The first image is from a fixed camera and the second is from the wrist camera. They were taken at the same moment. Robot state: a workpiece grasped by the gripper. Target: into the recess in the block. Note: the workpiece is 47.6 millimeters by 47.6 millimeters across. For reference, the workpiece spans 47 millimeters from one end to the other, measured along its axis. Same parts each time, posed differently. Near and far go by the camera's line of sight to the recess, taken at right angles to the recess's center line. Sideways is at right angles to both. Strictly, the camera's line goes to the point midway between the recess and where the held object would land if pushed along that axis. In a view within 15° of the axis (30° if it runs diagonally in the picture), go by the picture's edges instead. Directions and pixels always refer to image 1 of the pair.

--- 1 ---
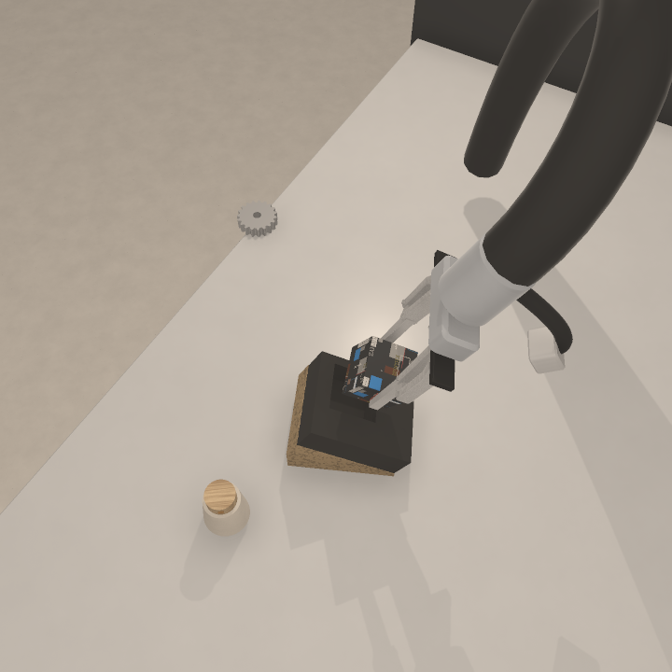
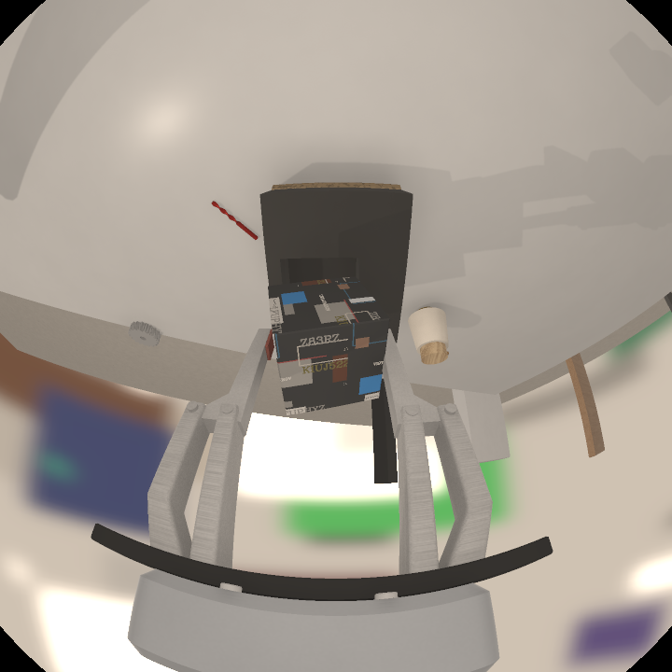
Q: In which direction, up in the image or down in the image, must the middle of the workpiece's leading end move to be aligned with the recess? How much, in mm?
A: Down, 2 mm

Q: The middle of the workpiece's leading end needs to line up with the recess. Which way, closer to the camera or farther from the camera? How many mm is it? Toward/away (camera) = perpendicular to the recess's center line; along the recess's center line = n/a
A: Closer, 1 mm

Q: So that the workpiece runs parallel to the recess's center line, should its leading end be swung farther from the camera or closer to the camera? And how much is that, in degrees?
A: Closer, 11.9 degrees

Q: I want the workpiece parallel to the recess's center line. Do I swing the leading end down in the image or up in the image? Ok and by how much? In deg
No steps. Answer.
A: Down, 8.3 degrees

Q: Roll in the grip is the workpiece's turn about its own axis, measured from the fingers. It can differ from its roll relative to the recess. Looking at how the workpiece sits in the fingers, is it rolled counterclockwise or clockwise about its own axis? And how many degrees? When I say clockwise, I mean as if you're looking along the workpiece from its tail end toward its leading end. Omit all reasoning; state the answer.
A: 0.0 degrees
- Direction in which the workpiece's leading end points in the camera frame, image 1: [-0.39, 0.23, 0.89]
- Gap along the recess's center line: 31 mm

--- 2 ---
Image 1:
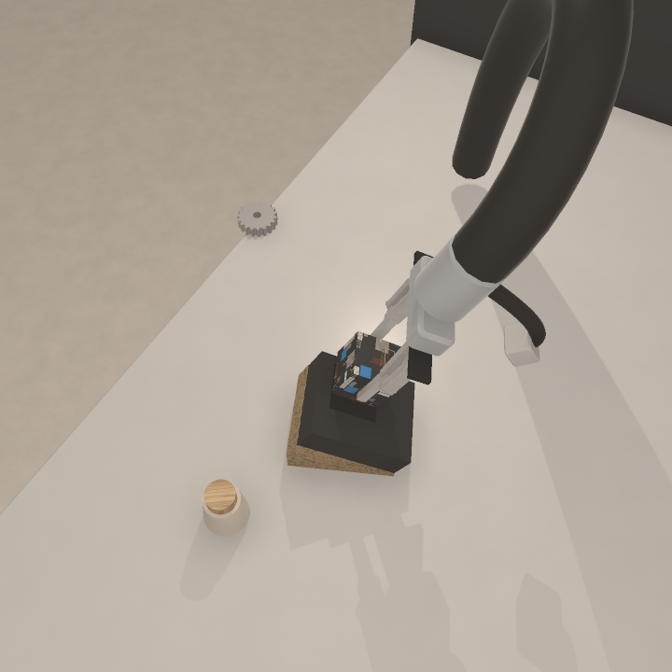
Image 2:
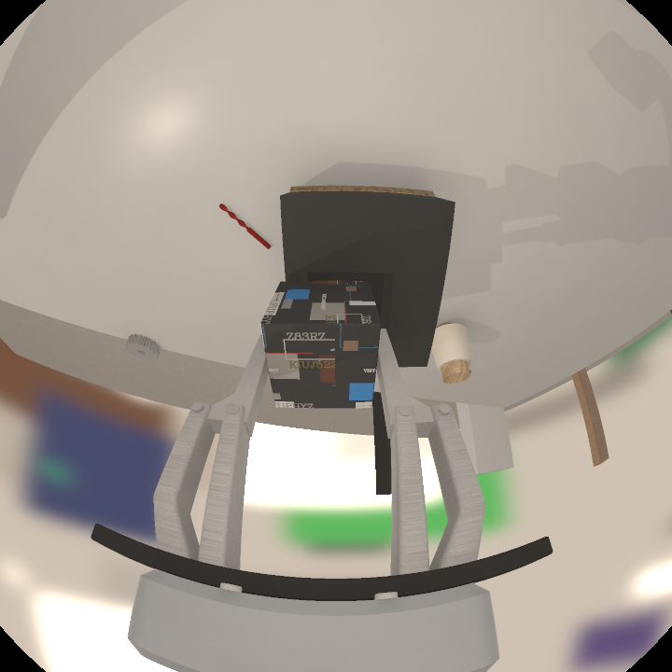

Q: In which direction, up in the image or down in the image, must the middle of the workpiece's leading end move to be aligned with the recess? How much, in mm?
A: Down, 9 mm

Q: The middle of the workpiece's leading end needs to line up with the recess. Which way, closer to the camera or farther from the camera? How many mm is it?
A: Closer, 9 mm

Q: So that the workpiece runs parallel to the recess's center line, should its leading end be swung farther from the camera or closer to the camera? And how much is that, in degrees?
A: 0.0 degrees

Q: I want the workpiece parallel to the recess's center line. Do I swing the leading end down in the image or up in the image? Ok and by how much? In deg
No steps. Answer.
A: 0.0 degrees

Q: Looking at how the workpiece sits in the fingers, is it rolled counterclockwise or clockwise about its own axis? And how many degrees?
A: 0.0 degrees
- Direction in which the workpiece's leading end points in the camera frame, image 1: [-0.43, 0.45, 0.78]
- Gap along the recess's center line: 4 mm

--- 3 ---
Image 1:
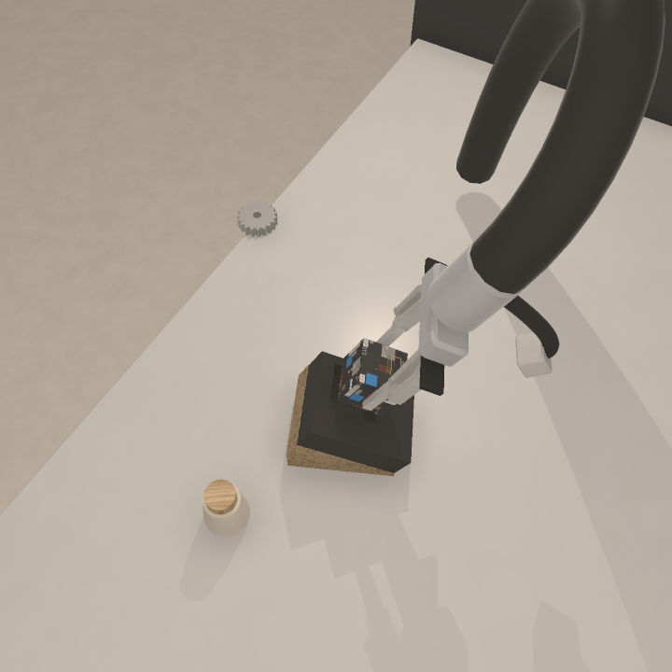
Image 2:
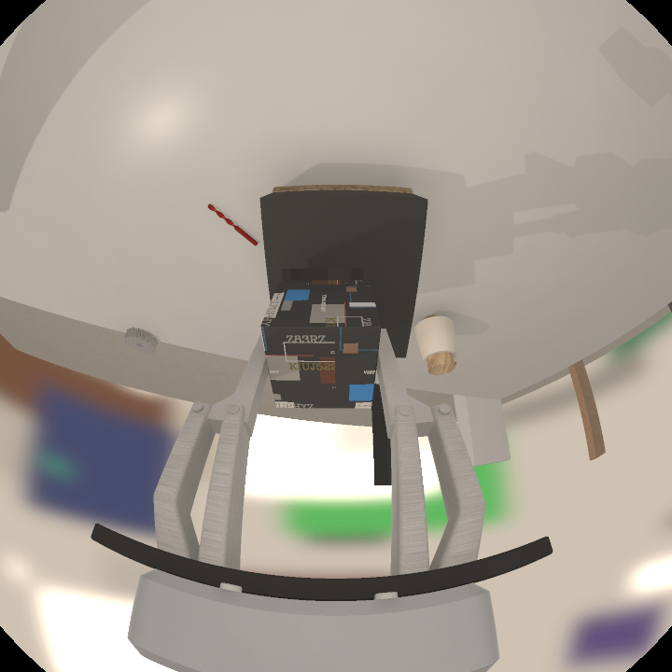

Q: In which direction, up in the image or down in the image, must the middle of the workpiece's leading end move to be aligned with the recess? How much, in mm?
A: 0 mm

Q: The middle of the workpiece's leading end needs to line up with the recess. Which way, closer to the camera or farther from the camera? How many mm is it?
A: 0 mm

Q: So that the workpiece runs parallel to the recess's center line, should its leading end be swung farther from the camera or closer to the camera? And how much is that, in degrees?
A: 0.0 degrees

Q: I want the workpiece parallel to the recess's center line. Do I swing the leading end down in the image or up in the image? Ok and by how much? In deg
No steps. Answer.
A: 0.0 degrees

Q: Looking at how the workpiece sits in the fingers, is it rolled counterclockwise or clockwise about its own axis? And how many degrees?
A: 0.0 degrees
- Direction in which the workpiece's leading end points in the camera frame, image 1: [-0.43, 0.45, 0.78]
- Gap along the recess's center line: 14 mm

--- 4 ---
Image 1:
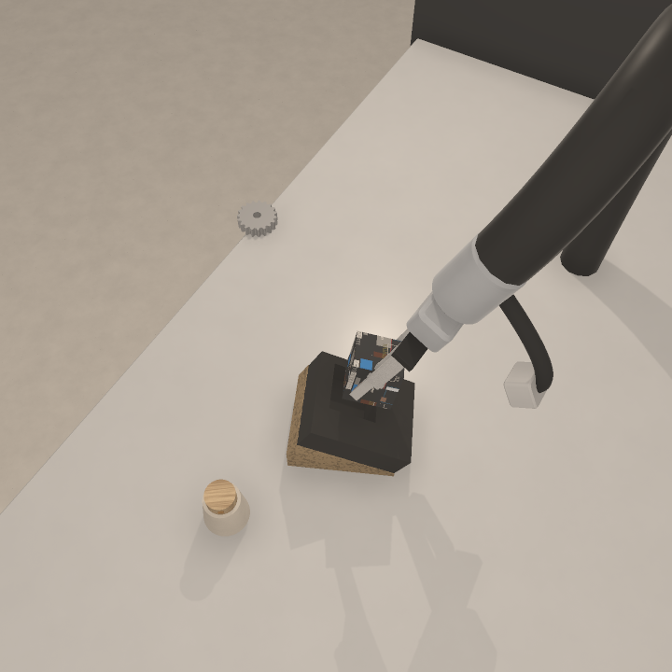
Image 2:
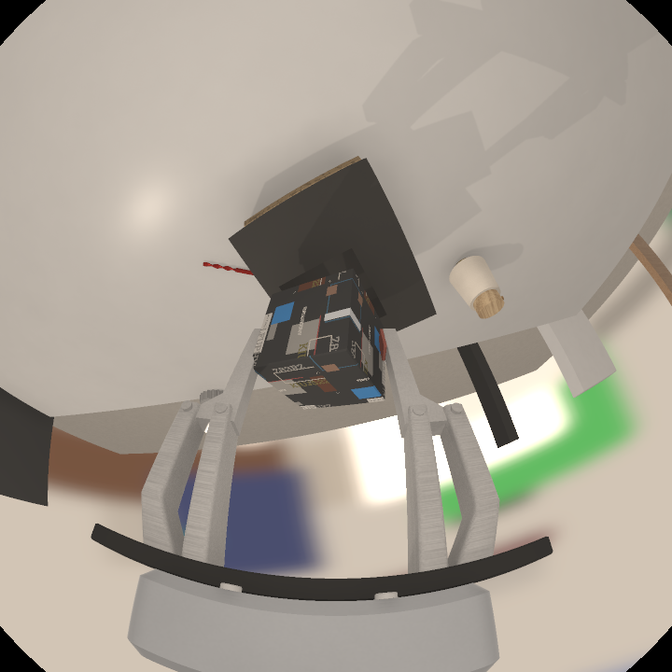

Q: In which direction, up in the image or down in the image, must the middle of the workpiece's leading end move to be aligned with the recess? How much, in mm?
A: Up, 3 mm

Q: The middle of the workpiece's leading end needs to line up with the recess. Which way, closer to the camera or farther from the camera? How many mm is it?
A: Closer, 3 mm

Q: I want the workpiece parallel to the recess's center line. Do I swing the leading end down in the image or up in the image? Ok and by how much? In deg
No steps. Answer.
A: Up, 19.0 degrees

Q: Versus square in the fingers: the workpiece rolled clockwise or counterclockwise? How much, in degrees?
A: Counterclockwise, 25.4 degrees
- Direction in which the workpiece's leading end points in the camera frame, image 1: [-0.22, 0.69, 0.69]
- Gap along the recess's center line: 19 mm

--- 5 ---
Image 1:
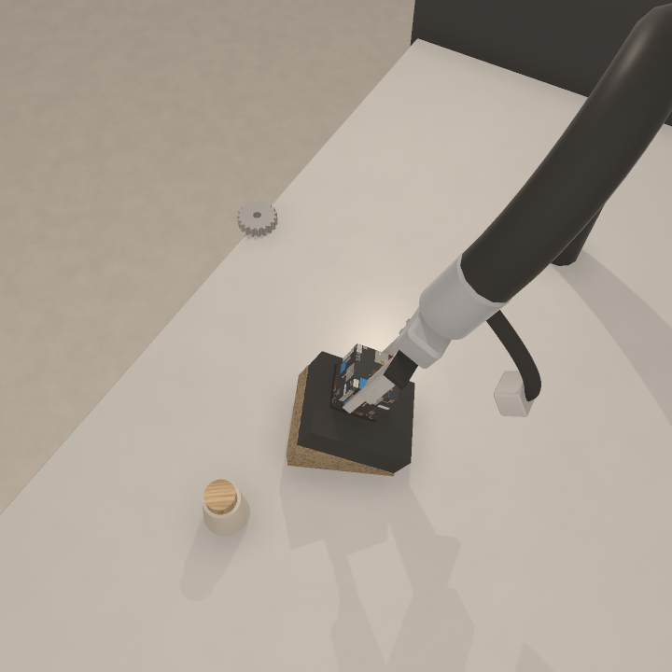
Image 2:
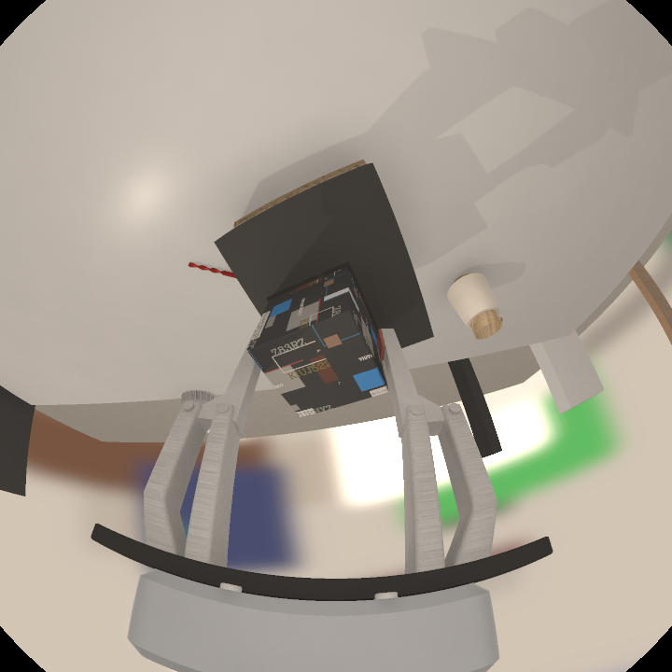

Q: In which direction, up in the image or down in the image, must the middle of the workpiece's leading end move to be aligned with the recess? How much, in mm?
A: 0 mm

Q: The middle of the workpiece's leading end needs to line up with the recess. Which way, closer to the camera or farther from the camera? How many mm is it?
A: 0 mm

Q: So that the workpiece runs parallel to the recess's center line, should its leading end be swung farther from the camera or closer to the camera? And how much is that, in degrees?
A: Farther, 0.5 degrees

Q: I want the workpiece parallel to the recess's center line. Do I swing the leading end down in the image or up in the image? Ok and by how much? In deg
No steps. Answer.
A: Up, 0.4 degrees

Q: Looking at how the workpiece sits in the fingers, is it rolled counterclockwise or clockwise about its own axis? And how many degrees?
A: Counterclockwise, 24.4 degrees
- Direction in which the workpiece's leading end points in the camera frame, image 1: [-0.43, 0.46, 0.77]
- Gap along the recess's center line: 1 mm
